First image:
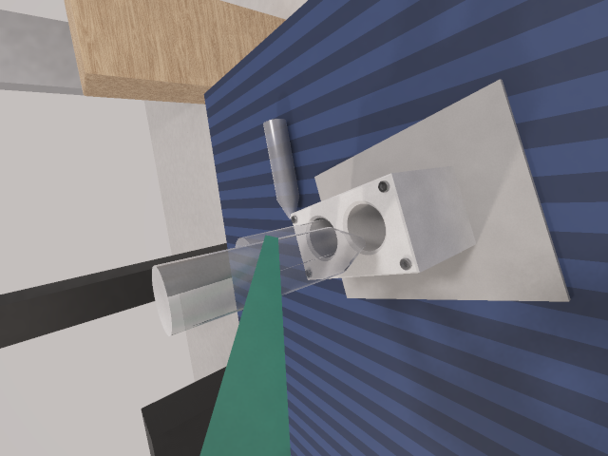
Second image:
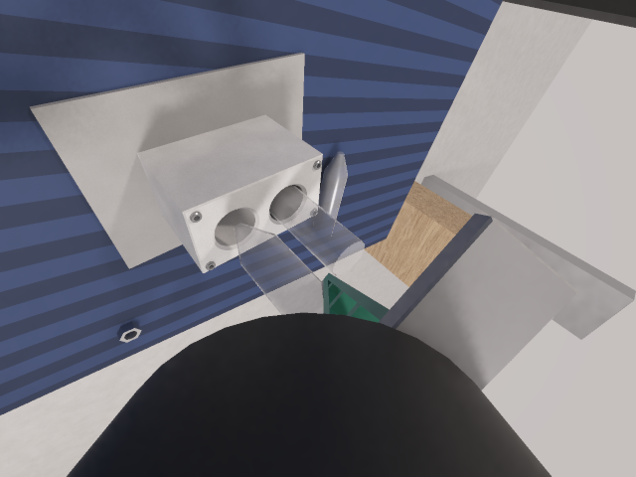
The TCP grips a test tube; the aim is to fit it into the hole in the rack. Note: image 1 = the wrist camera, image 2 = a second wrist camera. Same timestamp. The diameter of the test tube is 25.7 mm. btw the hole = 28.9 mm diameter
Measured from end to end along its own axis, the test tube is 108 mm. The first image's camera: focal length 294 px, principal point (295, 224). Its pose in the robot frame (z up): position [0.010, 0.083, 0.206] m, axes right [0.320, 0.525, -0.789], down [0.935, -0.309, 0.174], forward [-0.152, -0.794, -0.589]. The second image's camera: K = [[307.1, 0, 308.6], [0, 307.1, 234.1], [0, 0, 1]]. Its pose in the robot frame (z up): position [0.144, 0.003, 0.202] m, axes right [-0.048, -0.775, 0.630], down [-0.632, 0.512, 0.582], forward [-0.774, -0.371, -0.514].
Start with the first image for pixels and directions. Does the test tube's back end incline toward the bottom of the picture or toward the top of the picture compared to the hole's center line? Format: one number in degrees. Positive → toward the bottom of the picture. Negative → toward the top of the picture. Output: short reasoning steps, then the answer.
Tip at (361, 242)
50 mm back along its center line: (291, 262)
If it were straight, that would be at (292, 264)
The difference has a component of 2.0 px toward the top of the picture
At about 2.12 px/mm, that's 2.0 / 2.12 = 0.9 mm
Its back end leans asin(0.9 / 50) = 1° that way, so its tip points toward the bottom of the picture
So: -1
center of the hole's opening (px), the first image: (363, 228)
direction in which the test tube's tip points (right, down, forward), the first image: [0.80, -0.16, 0.59]
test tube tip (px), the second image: (239, 227)
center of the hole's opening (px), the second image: (237, 229)
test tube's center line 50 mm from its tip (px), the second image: (289, 283)
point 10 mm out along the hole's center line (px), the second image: (245, 238)
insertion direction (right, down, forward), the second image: [-0.63, -0.58, 0.51]
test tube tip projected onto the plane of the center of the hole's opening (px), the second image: (233, 221)
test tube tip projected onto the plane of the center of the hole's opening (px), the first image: (368, 240)
